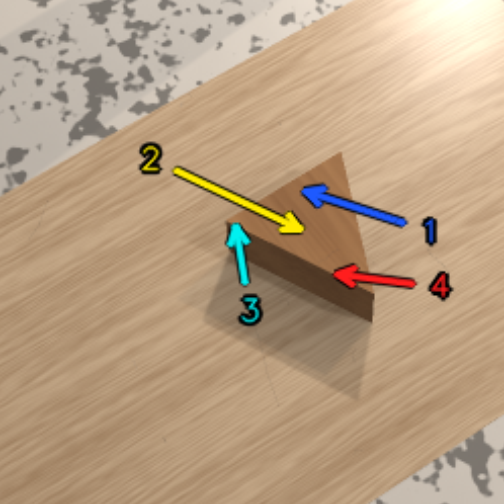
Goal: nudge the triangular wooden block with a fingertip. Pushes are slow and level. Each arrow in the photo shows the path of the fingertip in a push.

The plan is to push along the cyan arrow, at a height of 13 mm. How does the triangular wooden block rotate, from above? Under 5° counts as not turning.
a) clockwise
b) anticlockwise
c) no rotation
a
